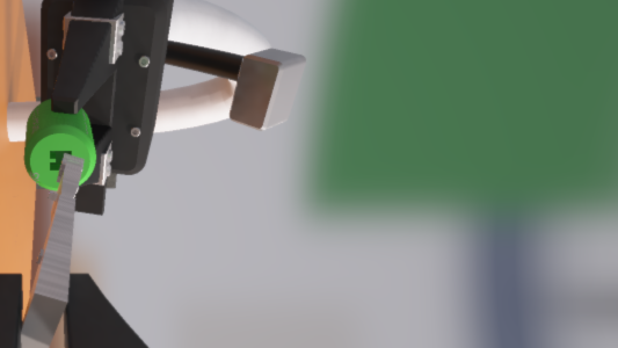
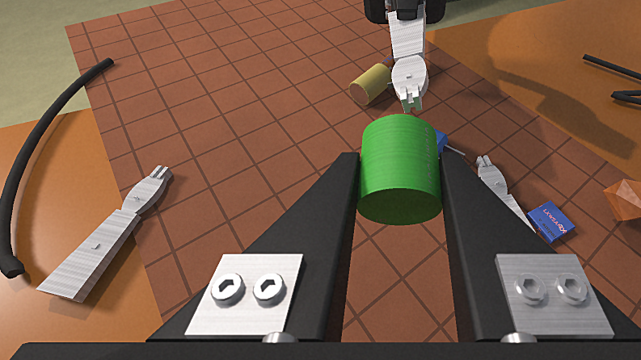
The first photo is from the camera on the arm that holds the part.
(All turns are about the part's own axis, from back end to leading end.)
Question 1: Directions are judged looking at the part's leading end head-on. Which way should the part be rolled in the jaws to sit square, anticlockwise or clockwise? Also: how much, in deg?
Clockwise, 14.5 degrees

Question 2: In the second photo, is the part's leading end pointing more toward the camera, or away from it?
Toward
